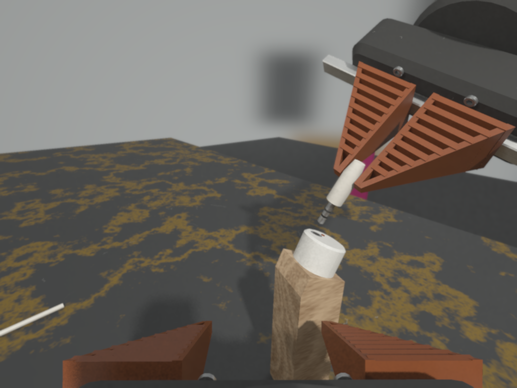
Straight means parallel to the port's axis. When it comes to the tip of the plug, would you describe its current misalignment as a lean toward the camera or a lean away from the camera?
Away

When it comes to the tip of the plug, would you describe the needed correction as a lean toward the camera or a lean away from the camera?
Toward

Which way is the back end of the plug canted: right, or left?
It's canted right.

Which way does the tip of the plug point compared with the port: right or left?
Left

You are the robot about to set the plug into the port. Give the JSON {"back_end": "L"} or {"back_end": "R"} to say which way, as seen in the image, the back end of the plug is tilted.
{"back_end": "R"}
